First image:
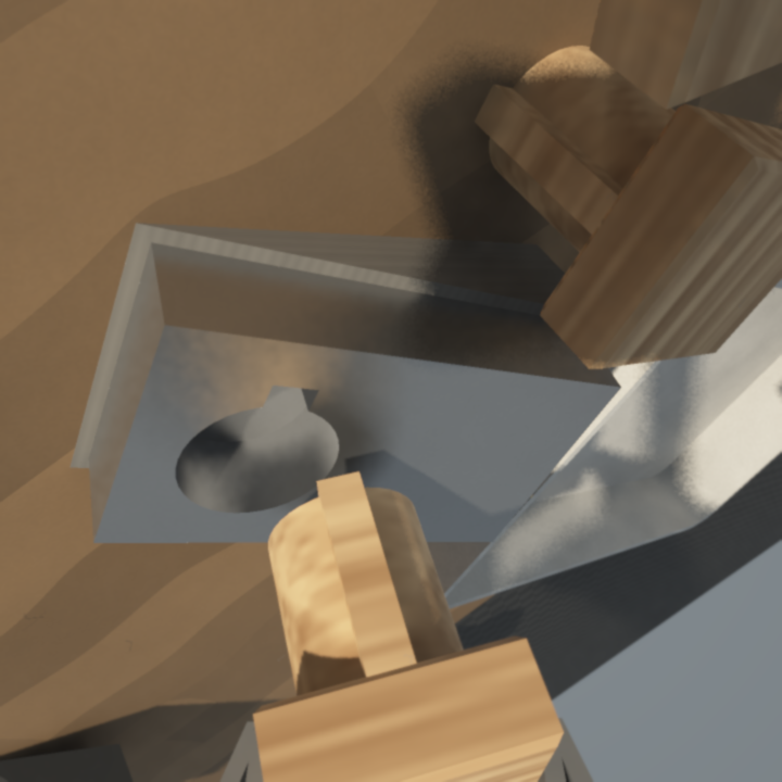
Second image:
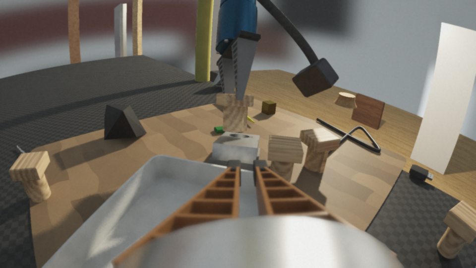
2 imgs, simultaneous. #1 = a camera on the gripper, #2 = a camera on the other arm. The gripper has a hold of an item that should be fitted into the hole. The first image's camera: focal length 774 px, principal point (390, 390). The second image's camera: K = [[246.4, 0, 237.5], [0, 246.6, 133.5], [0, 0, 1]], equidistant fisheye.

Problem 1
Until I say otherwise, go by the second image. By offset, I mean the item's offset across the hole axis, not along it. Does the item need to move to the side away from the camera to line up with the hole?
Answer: Yes

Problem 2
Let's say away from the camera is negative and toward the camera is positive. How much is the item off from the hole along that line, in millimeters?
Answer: +13.8 mm

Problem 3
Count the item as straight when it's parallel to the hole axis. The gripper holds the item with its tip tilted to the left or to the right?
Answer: The tip is tilted to the right.

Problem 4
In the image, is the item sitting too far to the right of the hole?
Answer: No

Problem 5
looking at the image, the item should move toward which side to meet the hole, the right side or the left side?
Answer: the right side
